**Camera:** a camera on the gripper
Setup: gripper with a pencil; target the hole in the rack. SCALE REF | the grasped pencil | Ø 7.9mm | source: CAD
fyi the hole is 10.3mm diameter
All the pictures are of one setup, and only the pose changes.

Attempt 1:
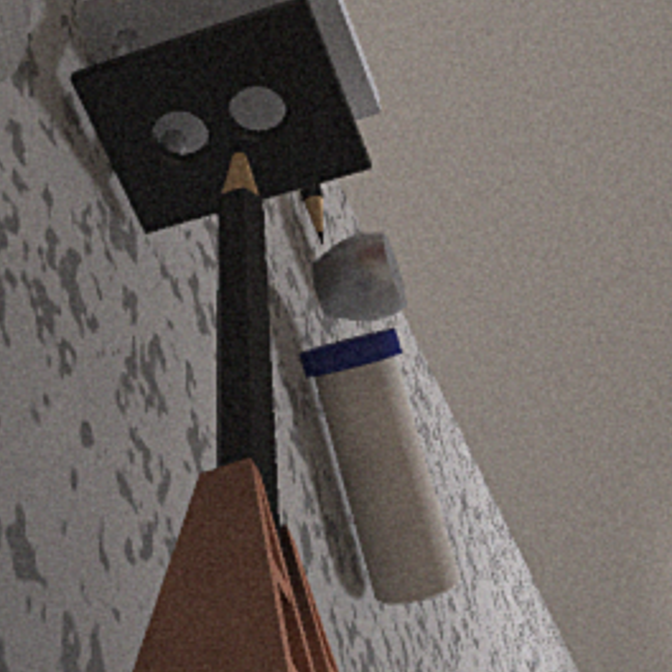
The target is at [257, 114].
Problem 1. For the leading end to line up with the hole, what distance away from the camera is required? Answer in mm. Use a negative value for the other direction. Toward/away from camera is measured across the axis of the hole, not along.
-1.4
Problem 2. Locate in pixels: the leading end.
[238, 143]

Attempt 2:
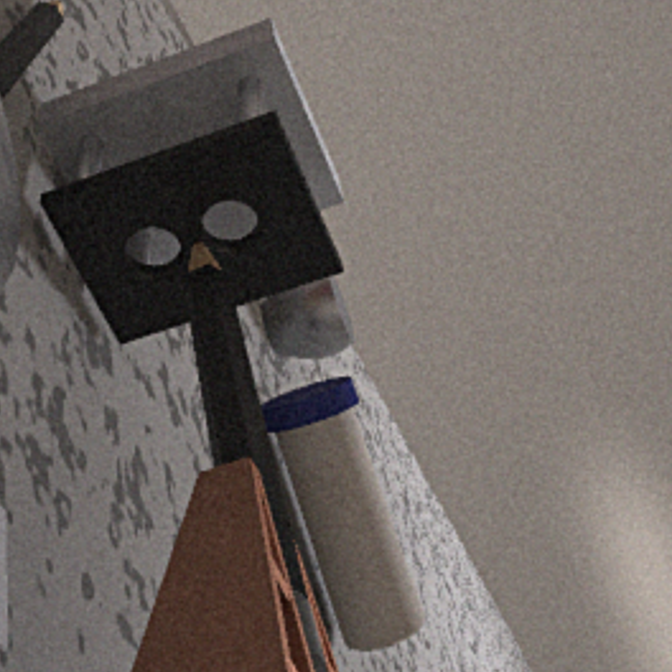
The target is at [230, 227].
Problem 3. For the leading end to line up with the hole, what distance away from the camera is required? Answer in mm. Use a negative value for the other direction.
-1.8
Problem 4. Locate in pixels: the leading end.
[196, 237]

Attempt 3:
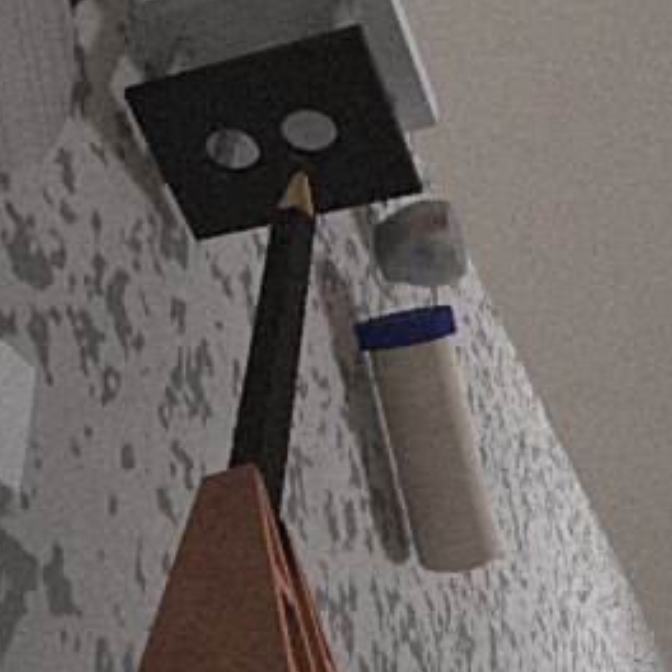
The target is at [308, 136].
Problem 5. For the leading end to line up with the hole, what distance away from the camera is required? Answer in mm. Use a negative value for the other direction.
0.0
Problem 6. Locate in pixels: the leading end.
[302, 163]

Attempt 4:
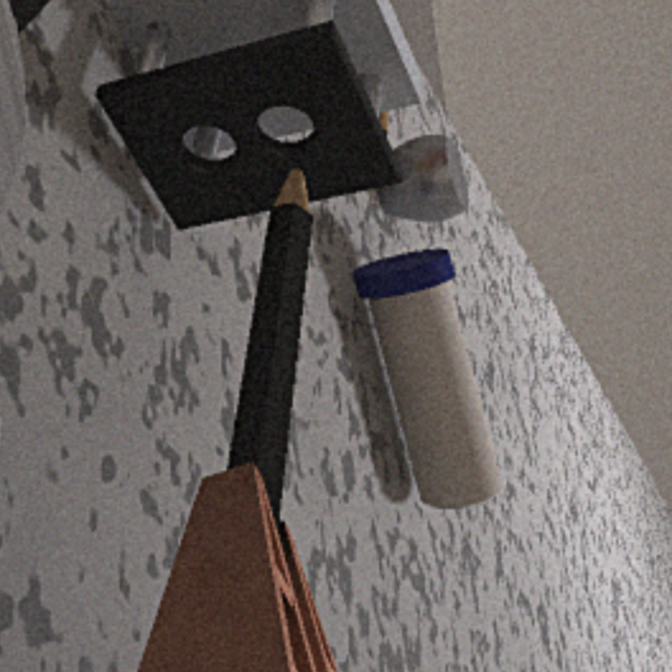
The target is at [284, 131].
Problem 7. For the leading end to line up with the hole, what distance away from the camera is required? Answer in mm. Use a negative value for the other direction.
-1.9
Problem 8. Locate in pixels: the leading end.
[298, 160]

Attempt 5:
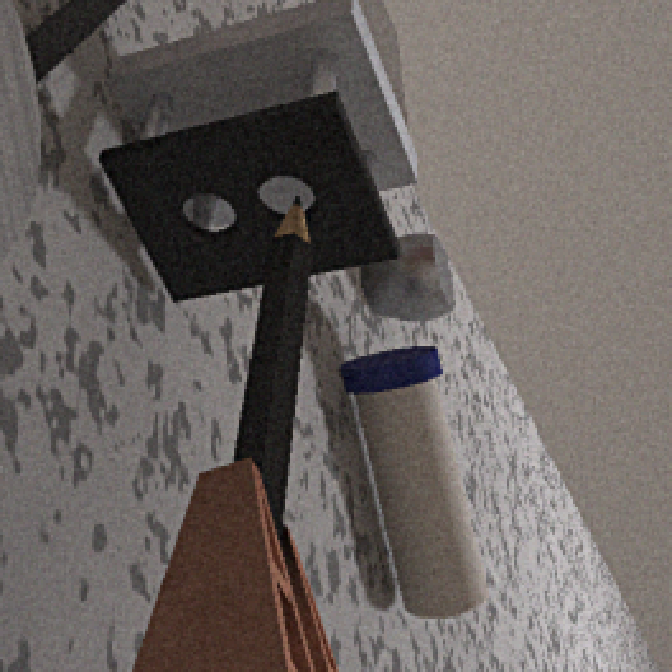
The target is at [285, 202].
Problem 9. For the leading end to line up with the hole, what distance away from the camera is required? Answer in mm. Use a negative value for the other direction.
1.6
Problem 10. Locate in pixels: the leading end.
[297, 197]

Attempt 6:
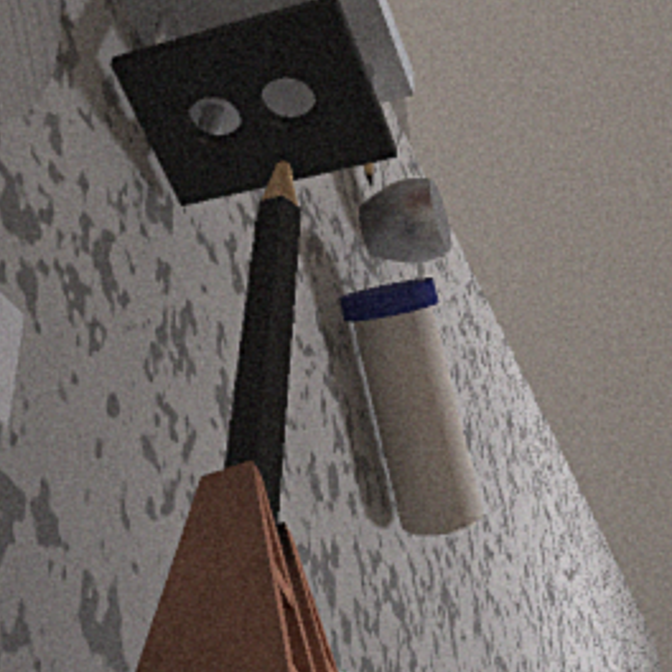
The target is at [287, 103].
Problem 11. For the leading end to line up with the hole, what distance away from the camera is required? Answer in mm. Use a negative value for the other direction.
1.5
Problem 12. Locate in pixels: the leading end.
[284, 152]
